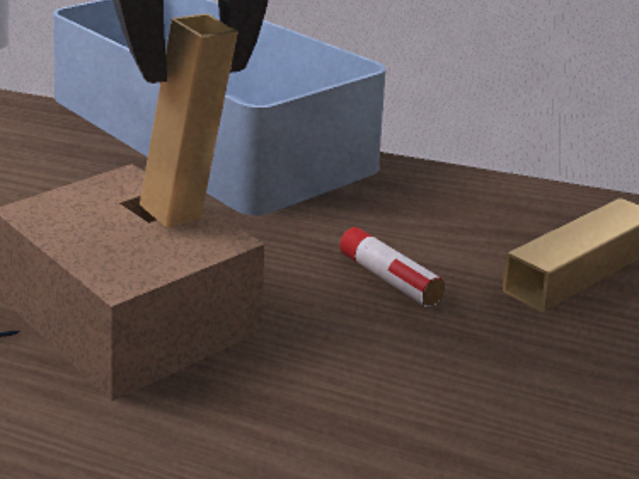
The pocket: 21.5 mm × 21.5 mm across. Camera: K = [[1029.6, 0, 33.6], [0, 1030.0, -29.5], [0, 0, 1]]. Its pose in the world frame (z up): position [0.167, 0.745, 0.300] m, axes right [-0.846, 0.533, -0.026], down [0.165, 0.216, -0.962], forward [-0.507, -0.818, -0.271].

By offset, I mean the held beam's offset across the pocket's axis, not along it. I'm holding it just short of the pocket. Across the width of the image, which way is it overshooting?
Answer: To the right.
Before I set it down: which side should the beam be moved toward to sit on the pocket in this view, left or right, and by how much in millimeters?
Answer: Left, 7.6 millimeters
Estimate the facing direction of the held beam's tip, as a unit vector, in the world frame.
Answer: [0.08, -0.13, -0.99]
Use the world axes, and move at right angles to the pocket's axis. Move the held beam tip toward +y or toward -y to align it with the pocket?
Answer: -y
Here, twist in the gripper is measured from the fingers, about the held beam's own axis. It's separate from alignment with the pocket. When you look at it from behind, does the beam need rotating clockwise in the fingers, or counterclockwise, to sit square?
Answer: clockwise
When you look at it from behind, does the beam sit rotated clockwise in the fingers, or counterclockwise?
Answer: counterclockwise
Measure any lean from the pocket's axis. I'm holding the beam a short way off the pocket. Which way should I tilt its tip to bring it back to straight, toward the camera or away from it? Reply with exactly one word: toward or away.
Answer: toward
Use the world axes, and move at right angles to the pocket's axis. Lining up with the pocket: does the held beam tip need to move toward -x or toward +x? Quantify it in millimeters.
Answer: -x, 0.4 mm
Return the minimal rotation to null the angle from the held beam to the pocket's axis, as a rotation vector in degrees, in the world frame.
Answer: [8, 5, 0]
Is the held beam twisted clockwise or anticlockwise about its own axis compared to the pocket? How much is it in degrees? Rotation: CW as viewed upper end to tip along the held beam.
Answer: clockwise, 0.6°
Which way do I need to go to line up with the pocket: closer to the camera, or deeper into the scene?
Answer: Deeper into the scene.
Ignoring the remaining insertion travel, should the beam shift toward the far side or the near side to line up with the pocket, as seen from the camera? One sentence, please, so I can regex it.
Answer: It should shift toward the far side.
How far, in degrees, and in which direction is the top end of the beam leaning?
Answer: 8.4° to the right
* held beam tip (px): [170, 210]
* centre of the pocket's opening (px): [152, 206]
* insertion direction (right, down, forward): [0.03, 0.96, 0.27]
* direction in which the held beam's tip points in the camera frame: [-0.11, 0.94, 0.33]
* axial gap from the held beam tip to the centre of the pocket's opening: 3.5 mm
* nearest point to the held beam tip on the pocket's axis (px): [152, 199]
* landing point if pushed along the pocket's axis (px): [170, 217]
